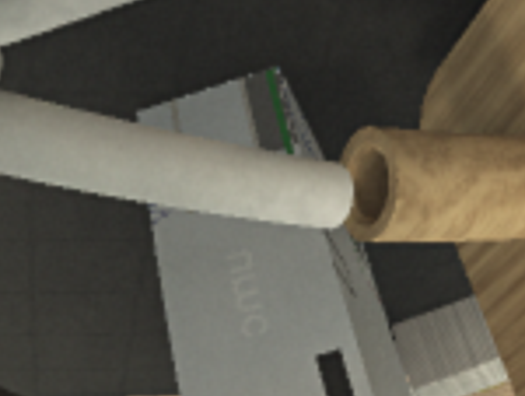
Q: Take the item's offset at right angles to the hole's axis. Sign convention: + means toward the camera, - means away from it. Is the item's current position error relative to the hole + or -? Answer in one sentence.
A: The error is +.

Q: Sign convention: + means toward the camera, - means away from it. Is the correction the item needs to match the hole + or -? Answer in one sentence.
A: The correction is -.

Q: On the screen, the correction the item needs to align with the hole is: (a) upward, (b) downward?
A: (a) upward

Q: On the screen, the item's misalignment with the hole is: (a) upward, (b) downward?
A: (b) downward

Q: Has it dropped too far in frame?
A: Yes

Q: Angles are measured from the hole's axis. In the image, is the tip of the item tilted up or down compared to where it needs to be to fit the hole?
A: down

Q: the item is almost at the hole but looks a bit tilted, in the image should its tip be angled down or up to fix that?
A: its tip should be angled up.

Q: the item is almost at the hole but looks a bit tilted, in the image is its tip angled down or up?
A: its tip is angled down.

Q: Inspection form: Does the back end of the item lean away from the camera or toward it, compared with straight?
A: The back end leans 8° toward the camera.

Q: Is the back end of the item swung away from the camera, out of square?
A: No
